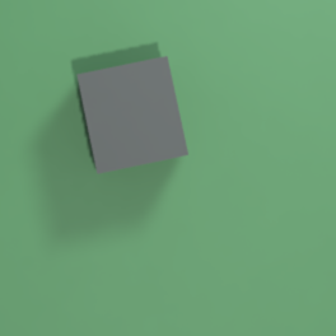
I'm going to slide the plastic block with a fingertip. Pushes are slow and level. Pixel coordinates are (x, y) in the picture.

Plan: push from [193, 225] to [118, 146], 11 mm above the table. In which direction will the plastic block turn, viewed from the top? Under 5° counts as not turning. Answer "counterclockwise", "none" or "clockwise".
clockwise
